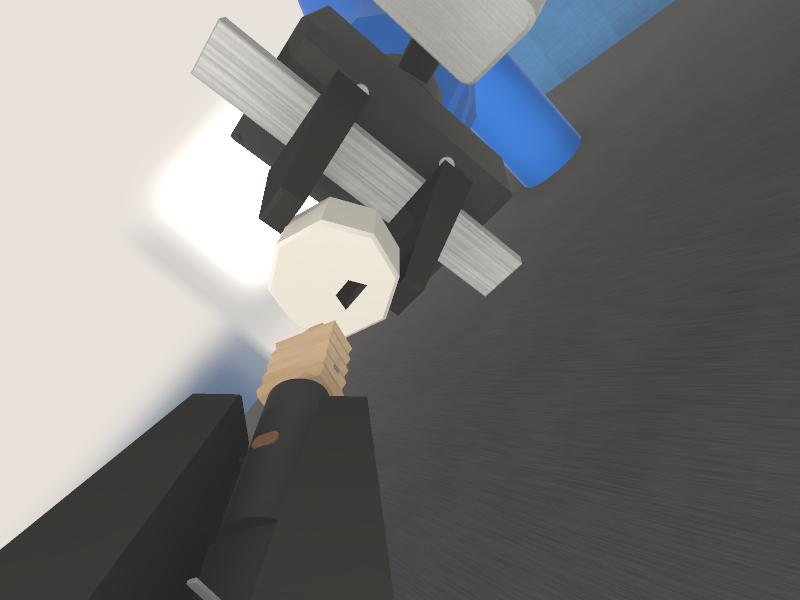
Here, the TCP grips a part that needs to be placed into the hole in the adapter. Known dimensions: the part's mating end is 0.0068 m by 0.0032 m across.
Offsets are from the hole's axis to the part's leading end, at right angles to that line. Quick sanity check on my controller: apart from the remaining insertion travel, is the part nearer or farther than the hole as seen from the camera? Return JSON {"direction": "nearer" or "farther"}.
{"direction": "nearer"}
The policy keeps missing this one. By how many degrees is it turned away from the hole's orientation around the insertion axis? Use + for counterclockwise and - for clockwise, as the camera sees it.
-27°
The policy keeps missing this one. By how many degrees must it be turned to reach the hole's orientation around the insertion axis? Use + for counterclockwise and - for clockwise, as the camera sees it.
27°
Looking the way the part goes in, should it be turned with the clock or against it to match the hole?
Against it
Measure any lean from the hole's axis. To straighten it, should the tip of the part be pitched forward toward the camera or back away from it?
The tip should be pitched back away from the camera.
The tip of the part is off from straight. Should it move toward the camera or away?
away
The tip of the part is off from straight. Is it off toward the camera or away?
toward
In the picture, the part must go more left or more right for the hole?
More right
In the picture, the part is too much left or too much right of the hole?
Too much left
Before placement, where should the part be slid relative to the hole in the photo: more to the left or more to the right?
It should be slid more to the right.
